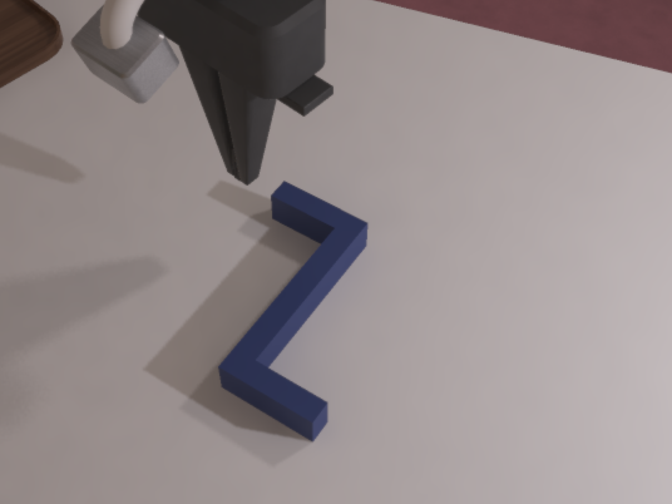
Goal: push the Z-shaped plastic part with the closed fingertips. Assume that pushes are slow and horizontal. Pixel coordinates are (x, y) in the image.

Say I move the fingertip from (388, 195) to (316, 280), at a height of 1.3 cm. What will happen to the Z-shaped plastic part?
It slides along with almost no turn.
